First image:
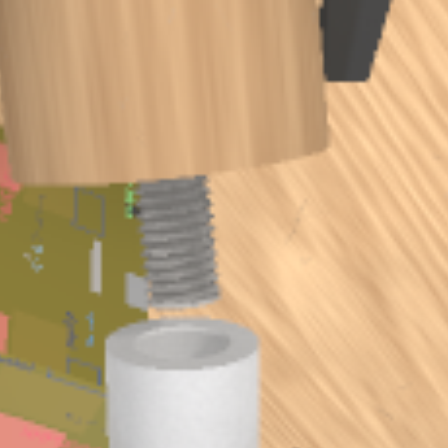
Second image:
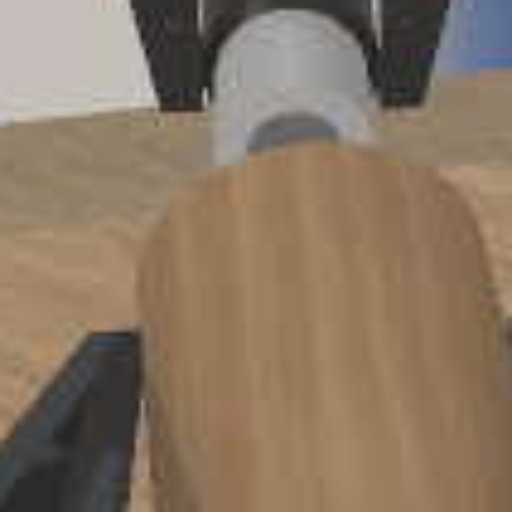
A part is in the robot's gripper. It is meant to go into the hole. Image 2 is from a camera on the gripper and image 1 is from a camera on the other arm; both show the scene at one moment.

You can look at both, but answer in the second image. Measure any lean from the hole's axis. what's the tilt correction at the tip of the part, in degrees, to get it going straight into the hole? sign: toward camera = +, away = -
-8°
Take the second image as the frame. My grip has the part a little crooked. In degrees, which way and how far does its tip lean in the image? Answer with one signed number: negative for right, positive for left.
4°
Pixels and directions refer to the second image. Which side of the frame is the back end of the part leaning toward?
Right
